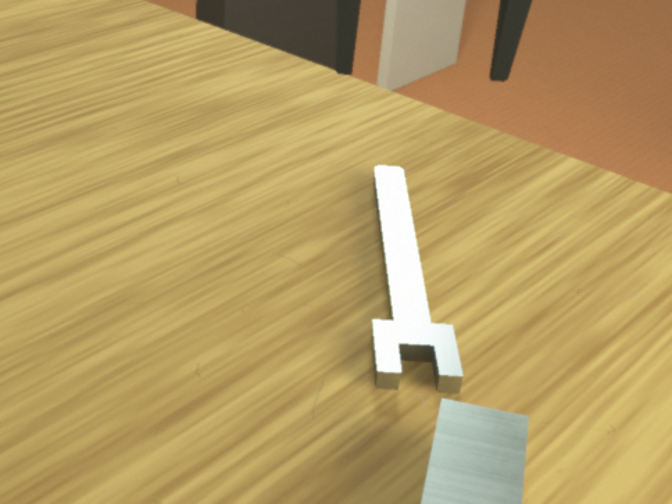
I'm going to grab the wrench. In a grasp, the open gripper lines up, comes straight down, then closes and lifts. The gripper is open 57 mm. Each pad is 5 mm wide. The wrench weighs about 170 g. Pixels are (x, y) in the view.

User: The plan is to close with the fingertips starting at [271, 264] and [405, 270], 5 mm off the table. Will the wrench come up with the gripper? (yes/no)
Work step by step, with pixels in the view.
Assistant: Way in: a finger hits the wrench at [418, 262].
Answer: no
